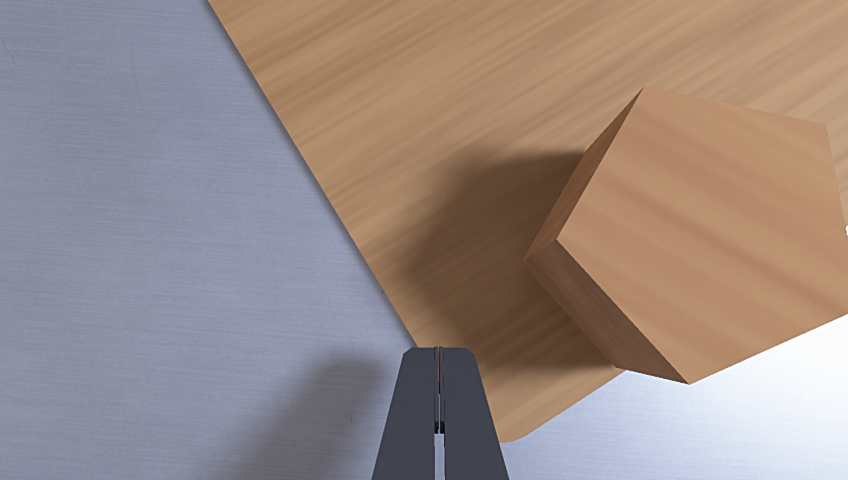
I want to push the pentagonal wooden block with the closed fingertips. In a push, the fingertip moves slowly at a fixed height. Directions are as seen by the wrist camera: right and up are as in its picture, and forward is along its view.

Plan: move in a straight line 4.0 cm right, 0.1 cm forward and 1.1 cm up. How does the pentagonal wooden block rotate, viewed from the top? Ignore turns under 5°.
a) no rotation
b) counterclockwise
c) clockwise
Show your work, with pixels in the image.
The push goes from (438, 353) to (634, 297).
In the image, it goes mostly right.
The center of mass is at (669, 241).
The push's line passes below the center of mass.
Pushing right, below the center of mass, turns it counterclockwise.
Answer: b

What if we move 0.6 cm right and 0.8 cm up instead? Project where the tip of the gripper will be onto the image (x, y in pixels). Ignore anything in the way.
(467, 315)

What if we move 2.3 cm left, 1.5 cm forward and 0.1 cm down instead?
(335, 346)

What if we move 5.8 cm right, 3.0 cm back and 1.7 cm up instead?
(838, 277)
